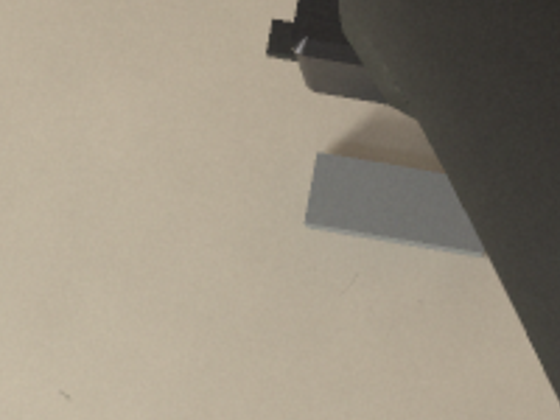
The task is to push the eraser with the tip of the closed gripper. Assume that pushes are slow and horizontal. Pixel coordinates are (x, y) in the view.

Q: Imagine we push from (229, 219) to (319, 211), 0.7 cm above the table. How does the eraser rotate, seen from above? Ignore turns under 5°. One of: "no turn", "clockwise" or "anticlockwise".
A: no turn
